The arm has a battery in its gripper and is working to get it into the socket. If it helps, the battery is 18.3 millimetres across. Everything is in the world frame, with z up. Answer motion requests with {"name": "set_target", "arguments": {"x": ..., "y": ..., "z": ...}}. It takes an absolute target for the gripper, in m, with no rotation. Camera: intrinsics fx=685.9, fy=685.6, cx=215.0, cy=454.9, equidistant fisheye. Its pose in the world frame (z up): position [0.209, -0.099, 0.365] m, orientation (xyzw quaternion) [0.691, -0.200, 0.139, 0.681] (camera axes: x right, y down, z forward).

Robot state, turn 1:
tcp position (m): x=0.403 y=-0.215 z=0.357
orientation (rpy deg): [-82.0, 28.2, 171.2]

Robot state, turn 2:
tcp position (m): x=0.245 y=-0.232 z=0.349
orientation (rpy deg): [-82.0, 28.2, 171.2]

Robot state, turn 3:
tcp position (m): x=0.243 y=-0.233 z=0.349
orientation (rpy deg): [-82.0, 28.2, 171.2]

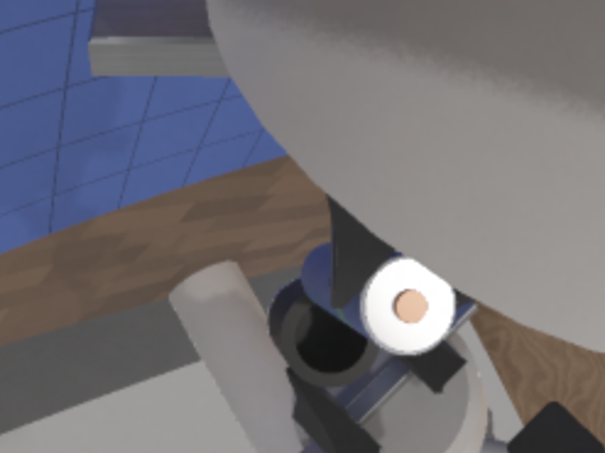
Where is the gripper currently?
x=0.243 y=-0.233 z=0.349

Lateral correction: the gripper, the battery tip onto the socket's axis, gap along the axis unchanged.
{"name": "set_target", "arguments": {"x": 0.235, "y": -0.239, "z": 0.363}}

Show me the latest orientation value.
[-82.0, 28.2, 171.2]
